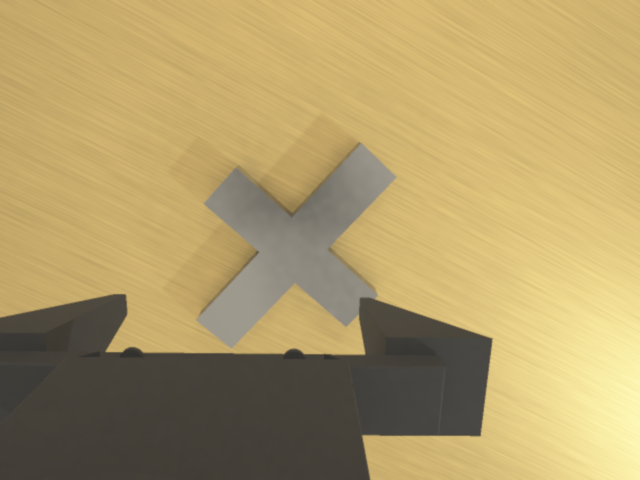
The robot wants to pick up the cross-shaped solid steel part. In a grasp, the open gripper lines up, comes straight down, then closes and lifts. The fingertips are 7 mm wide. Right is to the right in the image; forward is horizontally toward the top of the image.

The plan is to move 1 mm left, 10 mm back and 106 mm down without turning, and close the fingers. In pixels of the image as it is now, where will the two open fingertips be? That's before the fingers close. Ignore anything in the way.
[194, 247] and [334, 250]

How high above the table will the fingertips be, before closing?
7 mm

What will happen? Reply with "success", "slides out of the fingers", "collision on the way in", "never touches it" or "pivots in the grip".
collision on the way in
